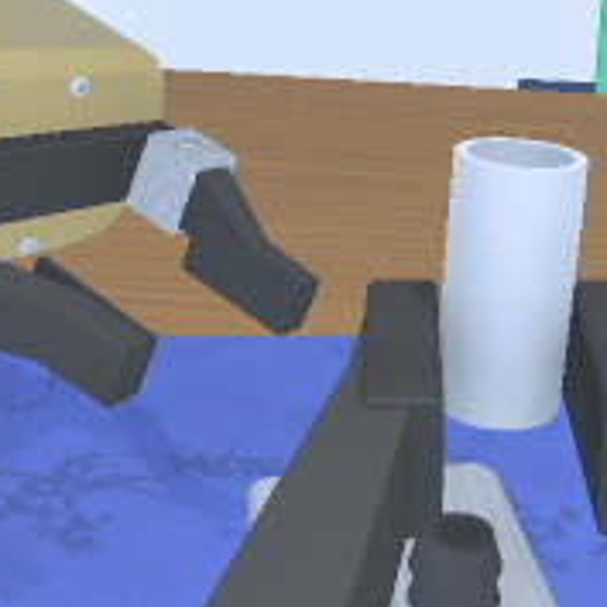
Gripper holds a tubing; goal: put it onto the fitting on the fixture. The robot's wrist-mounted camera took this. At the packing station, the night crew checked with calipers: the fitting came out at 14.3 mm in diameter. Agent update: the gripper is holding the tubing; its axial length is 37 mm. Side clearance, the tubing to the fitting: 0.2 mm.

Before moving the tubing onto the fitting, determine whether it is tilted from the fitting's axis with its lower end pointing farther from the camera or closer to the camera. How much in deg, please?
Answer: closer, 2°
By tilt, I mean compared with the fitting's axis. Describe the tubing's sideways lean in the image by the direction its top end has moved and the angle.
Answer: Right, 2°
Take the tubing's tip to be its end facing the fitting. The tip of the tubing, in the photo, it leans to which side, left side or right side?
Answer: left
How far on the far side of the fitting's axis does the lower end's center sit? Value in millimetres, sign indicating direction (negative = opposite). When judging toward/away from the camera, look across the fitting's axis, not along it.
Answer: 2.1
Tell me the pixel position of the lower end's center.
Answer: (496, 402)
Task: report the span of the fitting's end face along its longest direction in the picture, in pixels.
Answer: 75 px
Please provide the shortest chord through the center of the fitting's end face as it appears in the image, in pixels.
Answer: 42 px
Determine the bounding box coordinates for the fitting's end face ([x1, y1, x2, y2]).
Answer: [419, 511, 494, 553]
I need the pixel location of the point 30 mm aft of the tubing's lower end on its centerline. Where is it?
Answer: (516, 202)
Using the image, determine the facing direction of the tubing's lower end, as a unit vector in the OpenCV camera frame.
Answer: [-0.08, 0.95, 0.32]
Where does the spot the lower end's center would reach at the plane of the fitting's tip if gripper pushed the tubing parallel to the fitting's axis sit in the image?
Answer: (489, 526)
